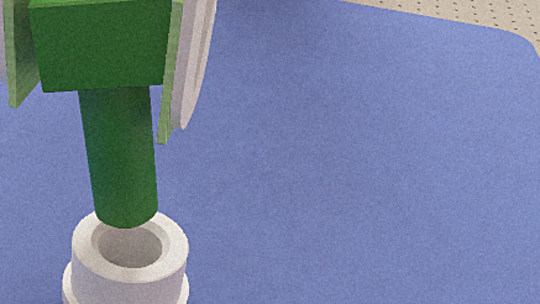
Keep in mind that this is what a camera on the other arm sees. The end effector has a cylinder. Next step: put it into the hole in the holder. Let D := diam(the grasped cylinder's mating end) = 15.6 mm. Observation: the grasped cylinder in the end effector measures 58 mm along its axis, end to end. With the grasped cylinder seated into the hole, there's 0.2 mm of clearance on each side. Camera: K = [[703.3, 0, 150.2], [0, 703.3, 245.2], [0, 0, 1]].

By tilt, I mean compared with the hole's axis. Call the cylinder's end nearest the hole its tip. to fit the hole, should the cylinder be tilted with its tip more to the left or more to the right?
left

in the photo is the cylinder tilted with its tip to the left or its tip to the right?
right

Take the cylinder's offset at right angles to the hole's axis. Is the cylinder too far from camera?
Yes

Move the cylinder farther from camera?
No

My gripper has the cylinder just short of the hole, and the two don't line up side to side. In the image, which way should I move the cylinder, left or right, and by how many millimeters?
Right, 2 mm
